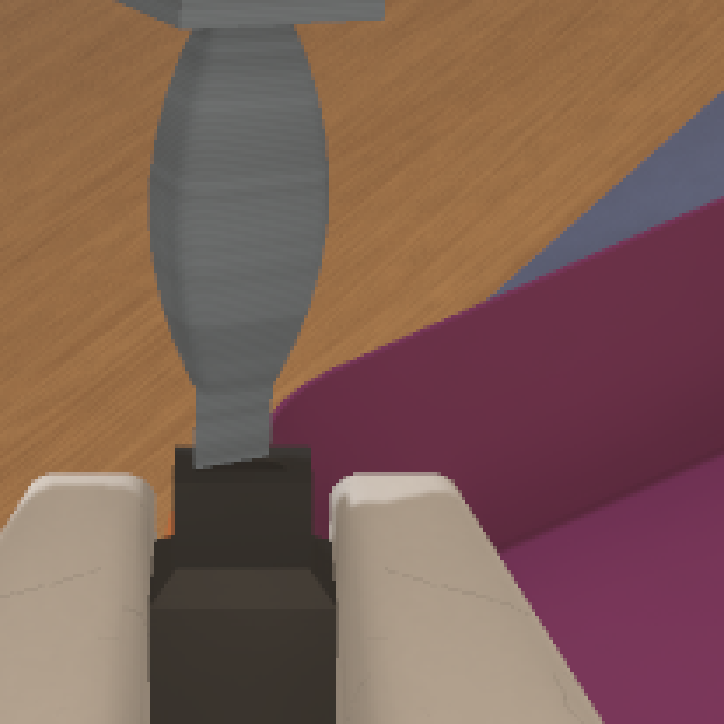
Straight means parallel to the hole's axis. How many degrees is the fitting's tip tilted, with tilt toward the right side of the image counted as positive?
-2°
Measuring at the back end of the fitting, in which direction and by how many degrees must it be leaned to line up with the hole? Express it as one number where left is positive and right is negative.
+2°
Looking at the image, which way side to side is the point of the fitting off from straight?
Left
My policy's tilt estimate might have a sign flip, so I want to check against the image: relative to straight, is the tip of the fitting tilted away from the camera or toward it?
The tip is tilted toward the camera.
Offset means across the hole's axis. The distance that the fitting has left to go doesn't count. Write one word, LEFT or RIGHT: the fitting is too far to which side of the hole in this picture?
LEFT
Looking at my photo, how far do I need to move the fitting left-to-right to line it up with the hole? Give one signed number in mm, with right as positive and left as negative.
+1 mm
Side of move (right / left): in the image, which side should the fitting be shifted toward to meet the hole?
Right
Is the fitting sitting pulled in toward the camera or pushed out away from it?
Pulled in toward the camera, 2 mm.
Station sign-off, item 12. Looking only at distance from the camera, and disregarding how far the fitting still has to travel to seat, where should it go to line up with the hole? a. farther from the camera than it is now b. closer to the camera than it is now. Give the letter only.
a
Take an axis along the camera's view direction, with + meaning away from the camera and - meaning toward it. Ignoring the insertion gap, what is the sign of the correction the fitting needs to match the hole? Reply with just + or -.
+
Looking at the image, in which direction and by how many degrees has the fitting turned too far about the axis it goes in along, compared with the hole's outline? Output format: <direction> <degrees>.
counterclockwise 25
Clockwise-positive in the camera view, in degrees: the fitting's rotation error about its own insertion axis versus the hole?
-25°
